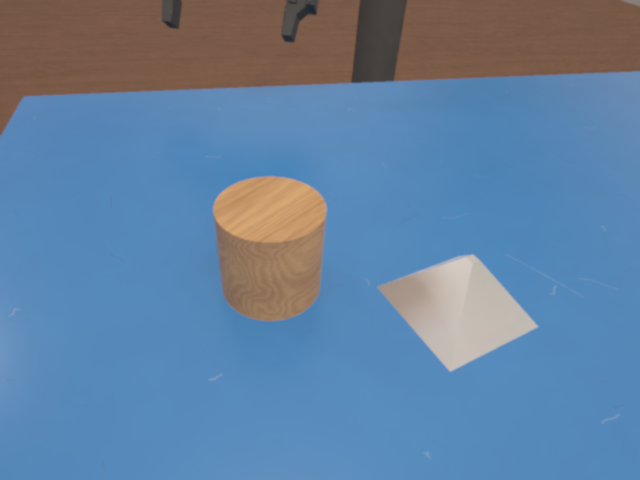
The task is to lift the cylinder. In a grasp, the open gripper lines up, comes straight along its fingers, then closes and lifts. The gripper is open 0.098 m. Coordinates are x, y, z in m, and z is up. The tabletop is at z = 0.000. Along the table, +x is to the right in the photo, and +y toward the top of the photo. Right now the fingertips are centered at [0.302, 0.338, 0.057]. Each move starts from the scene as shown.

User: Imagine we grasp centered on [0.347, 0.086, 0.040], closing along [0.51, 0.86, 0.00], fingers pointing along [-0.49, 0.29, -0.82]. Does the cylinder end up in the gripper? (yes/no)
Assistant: yes

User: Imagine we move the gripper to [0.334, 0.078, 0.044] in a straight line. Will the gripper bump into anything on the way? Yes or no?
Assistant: Yes

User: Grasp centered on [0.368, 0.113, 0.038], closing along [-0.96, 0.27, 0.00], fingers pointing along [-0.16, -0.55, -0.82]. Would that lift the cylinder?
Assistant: No.
